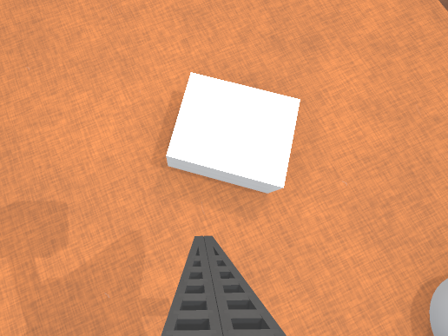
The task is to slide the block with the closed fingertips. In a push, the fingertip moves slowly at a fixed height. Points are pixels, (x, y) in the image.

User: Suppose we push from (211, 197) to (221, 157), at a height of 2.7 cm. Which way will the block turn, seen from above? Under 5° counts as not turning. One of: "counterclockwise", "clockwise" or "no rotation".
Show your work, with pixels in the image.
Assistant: In the image, it goes mostly up.
The center of mass is at (230, 134).
The push's line passes through the center of mass.
Pushing up, through the center of mass, slides it with almost no turn.
Answer: no rotation
